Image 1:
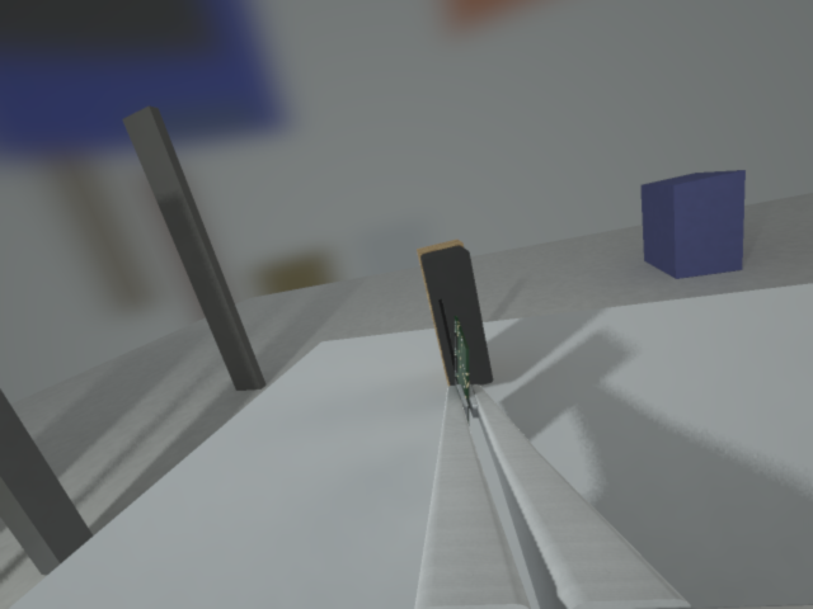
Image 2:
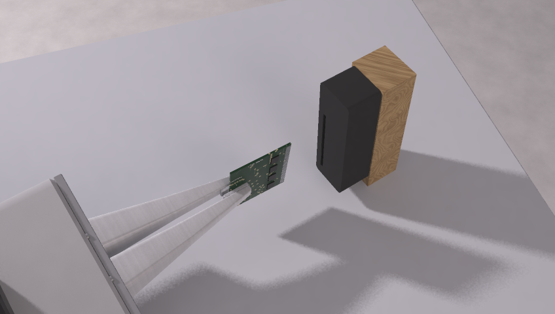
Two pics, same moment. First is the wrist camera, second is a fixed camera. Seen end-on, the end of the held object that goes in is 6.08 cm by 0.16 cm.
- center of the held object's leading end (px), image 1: (456, 362)
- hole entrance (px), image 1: (449, 340)
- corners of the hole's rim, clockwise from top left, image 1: (438, 300), (442, 299), (459, 378), (456, 378)
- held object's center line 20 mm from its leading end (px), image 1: (460, 378)
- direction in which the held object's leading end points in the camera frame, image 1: [0.05, -0.28, 0.96]
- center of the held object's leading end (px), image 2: (287, 162)
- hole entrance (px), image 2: (322, 141)
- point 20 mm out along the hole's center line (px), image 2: (300, 154)
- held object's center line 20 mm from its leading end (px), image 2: (263, 174)
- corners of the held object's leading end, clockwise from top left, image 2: (290, 142), (291, 144), (284, 181), (283, 179)
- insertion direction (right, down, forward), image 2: [0.83, -0.46, 0.33]
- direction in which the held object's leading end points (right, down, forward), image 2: [0.85, -0.43, 0.31]
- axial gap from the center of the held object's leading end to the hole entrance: 32 mm
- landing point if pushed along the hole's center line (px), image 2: (322, 143)
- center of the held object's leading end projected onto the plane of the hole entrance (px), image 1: (449, 342)

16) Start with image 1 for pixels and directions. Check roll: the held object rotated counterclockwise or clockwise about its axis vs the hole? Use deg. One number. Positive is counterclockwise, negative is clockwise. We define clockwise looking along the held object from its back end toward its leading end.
-10

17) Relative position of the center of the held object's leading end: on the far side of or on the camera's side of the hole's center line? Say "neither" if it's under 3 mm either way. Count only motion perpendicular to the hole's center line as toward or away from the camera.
neither

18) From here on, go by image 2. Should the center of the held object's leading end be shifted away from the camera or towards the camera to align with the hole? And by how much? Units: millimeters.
2 mm towards

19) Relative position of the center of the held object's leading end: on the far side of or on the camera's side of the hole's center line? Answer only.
far side

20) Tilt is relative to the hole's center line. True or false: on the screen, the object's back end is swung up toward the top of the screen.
True
